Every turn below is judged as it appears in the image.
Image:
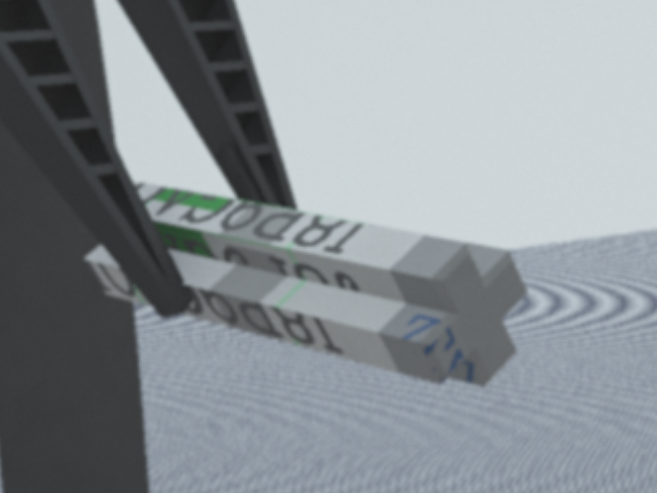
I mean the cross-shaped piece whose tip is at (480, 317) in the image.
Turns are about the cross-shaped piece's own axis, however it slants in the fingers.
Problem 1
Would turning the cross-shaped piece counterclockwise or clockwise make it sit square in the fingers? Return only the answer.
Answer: Clockwise
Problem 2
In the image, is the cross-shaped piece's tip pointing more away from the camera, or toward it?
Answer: Toward
